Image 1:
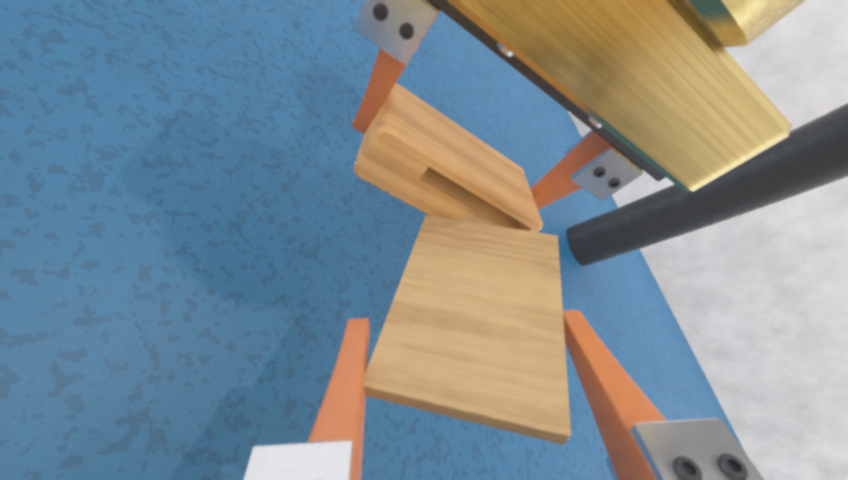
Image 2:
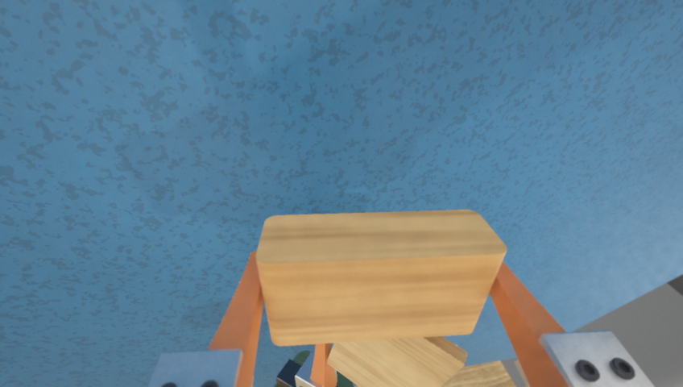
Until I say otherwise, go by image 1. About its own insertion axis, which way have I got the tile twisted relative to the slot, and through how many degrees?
Counterclockwise, through 33.3 degrees.
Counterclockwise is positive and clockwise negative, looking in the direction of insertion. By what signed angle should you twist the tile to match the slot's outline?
-33.3°
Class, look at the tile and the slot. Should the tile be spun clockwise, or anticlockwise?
clockwise
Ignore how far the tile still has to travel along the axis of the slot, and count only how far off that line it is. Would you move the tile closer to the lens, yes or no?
Yes
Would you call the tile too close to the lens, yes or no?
No
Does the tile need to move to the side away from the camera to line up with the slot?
No
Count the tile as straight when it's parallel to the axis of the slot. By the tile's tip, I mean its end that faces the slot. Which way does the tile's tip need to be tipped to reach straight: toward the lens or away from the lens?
Toward the lens, by 3.3°.
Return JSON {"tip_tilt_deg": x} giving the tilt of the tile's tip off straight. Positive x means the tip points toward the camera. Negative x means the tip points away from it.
{"tip_tilt_deg": -3.3}
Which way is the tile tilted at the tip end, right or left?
Right
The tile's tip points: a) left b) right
b
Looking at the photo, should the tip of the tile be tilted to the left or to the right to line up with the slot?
To the left.
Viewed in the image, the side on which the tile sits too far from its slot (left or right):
Right
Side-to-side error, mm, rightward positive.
1.9 mm
